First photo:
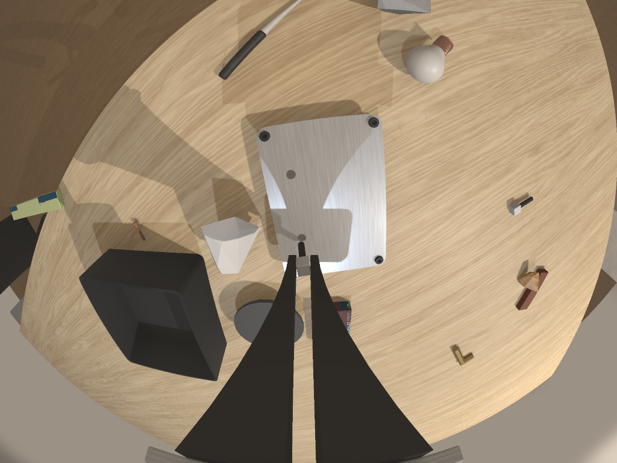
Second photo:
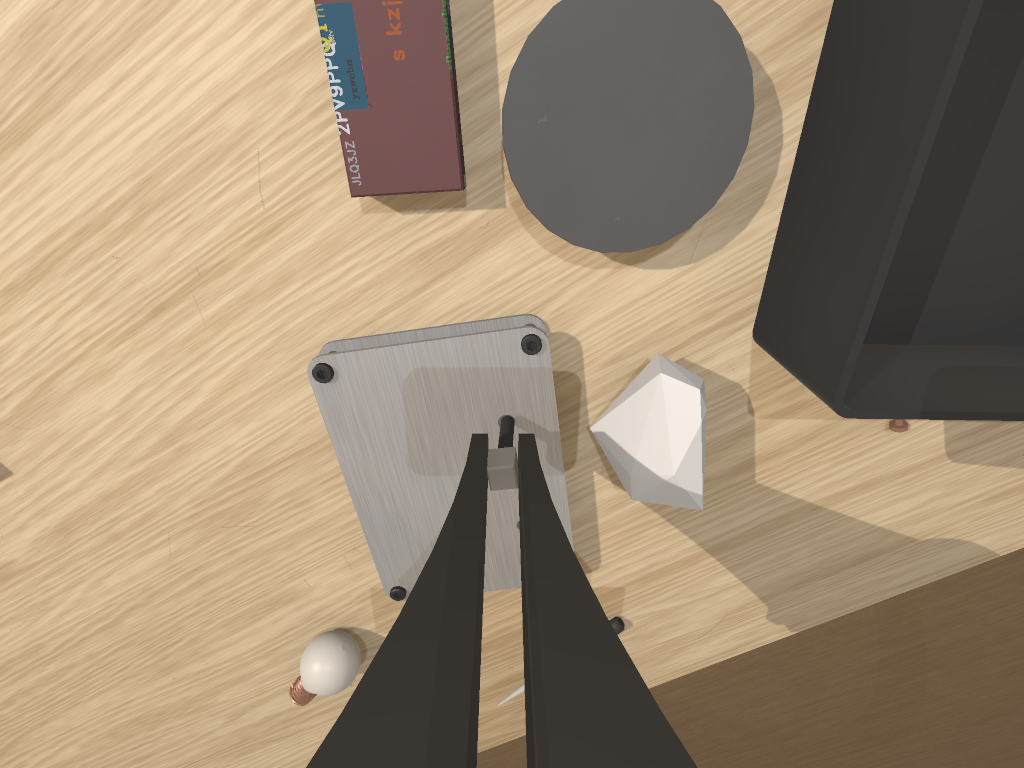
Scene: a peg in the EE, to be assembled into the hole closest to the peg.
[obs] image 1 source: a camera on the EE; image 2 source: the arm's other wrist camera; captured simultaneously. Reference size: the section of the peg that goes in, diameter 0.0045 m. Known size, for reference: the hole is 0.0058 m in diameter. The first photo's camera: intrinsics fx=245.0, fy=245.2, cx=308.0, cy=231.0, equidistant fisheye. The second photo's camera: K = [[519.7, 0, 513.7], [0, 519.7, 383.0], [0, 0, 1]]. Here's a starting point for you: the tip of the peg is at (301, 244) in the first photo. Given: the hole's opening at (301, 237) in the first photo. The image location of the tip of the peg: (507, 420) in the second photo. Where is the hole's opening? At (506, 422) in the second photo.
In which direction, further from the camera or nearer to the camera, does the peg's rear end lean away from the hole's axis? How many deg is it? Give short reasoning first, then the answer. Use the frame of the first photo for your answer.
If it were straight, the peg would be seen about 30° from end-on
It's seen about 30° from end-on
Its rear end leans 30 - 30 = 0°
Answer: 0°
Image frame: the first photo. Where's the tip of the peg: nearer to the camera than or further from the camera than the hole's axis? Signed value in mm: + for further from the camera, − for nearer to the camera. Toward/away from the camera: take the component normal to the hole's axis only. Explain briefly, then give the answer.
The first photo: leading end at (301, 244), hole at (301, 237)
The second photo: leading end at (507, 420), hole at (506, 422)
Let g be the gap along the axis, d the offset away from the first photo's camera, and s the offset to the right in the first photo
s ≈ -0.3 mm
In the first photo it looks 4.3 mm out along the axis: 0.47 g + 0.88 d = 4.3
In the second photo it looks -0.6 mm out along the axis: 0.51 g - 0.86 d - 0.03 s = -0.6
Solving: g = 3.7 mm, d = 2.9 mm
Answer: 2.9
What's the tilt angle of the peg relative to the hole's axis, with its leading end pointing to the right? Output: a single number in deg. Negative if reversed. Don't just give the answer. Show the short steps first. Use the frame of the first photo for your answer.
Leading end at (301, 244)
30 mm back along its center line: (303, 269)
If it were straight, that would be at (300, 269)
The difference has a component of 2.9 px to the right
At about 1.71 px/mm, that's 2.9 / 1.71 = 1.7 mm
Its rear end leans asin(1.7 / 30) = 3° that way, so its leading end points to the left
Answer: -3
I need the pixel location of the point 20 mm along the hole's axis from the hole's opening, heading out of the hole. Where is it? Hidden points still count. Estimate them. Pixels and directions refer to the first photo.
(301, 252)
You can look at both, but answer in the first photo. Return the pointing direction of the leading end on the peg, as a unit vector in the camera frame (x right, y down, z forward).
[-0.07, -0.45, 0.89]
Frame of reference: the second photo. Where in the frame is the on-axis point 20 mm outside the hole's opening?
(507, 456)
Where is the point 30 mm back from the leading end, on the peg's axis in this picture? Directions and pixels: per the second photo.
(502, 475)
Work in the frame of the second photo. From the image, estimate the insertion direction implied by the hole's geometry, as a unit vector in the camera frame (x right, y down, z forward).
[-0.02, -0.45, 0.89]
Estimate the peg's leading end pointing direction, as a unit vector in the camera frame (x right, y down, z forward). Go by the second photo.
[0.04, -0.44, 0.89]
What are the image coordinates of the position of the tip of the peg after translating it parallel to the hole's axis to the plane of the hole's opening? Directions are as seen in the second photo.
(507, 415)
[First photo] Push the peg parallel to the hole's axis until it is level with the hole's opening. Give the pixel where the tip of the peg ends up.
(301, 241)
